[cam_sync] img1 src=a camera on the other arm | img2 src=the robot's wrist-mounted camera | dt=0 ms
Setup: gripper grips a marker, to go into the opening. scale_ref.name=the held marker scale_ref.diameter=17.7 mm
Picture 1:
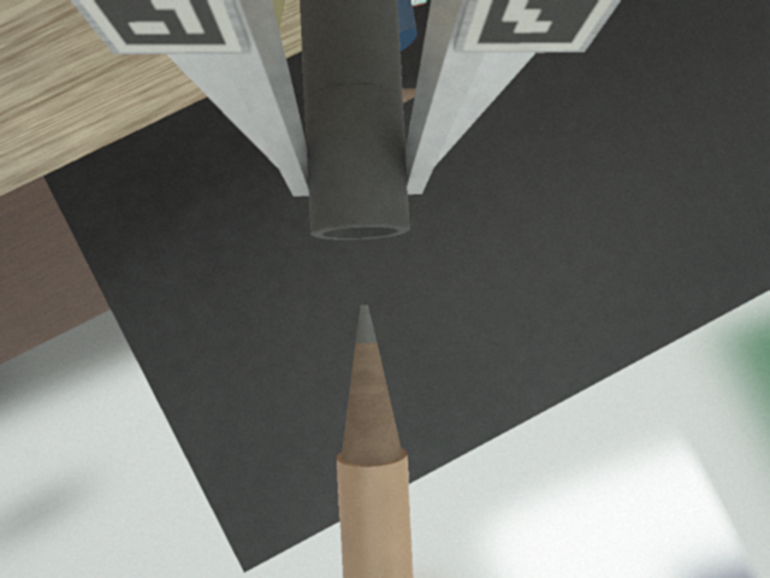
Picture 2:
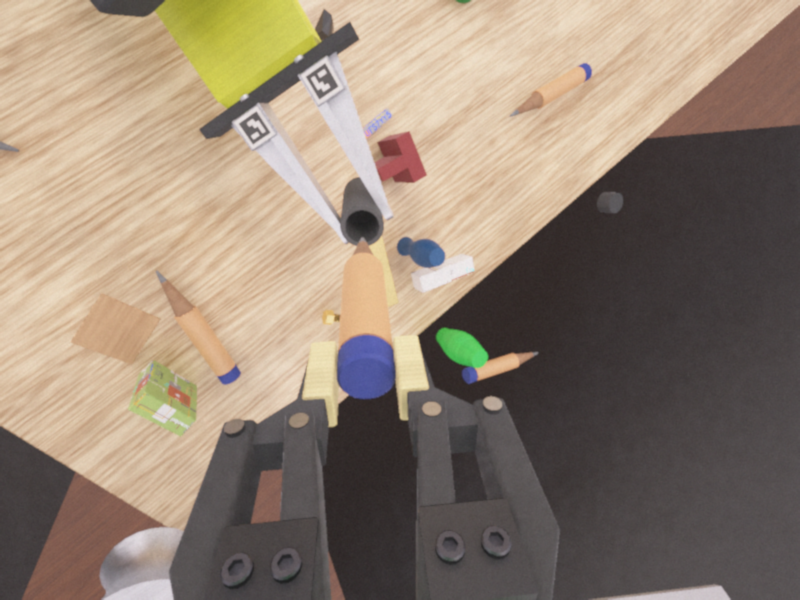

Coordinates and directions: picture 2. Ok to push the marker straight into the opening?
Yes. It's lined up and straight, so push it straight in.

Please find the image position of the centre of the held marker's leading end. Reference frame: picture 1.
[364, 305]

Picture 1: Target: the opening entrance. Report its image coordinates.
[360, 233]

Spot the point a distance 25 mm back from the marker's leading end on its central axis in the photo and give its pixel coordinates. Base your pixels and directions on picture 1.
[369, 404]

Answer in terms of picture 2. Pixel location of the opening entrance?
[362, 226]

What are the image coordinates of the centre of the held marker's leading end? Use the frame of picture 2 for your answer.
[362, 239]

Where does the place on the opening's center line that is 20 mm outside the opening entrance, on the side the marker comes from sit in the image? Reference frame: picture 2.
[362, 240]

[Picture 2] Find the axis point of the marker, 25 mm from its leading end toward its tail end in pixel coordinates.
[363, 259]

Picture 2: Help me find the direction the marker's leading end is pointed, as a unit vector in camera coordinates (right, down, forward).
[-0.09, -0.51, 0.86]

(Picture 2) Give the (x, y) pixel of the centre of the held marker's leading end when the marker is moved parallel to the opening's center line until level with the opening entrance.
[362, 226]

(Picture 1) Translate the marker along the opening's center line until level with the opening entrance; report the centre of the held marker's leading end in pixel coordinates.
[360, 233]

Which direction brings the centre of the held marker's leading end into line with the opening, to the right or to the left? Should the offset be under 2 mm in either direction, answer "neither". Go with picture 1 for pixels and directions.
neither
